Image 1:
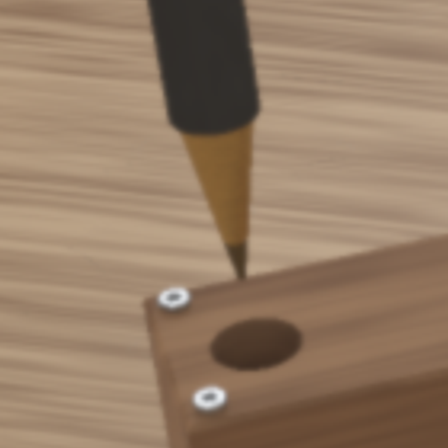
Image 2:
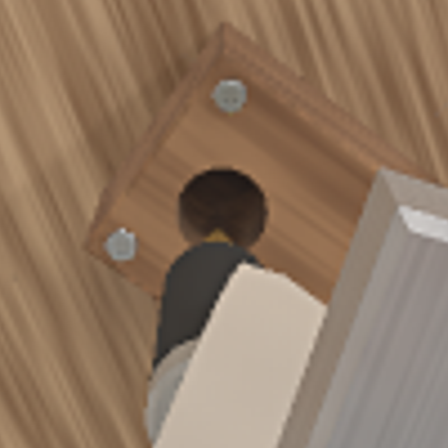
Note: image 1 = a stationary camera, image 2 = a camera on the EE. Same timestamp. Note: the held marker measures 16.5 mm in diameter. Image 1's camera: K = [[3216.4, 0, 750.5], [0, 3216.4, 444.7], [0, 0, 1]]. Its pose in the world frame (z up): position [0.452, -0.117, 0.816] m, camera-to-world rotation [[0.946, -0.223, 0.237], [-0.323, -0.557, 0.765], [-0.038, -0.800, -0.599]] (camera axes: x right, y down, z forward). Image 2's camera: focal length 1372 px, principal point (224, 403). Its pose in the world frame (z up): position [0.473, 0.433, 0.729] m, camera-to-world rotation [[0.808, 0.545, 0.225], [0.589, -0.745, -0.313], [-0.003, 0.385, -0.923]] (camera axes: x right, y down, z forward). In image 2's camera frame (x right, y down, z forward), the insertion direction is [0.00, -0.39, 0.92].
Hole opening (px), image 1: (256, 344)
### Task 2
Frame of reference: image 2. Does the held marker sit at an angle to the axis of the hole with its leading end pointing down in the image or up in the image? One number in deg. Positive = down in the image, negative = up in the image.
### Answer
1
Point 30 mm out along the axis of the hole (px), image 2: (221, 259)
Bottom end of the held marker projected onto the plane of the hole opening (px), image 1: (252, 345)
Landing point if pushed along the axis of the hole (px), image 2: (218, 211)
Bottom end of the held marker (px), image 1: (241, 277)
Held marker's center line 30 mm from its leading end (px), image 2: (216, 283)
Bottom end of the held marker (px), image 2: (217, 233)
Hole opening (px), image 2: (222, 213)
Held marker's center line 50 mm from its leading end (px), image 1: (201, 36)
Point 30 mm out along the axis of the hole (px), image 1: (234, 207)
